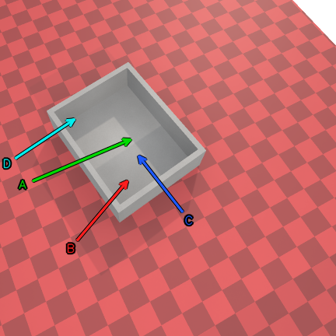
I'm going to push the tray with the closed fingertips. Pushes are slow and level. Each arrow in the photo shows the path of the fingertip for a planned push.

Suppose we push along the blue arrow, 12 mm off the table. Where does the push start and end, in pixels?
From (182, 211) to (139, 156)

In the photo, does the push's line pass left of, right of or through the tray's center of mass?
Through it

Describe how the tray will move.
It slides along with almost no turn.
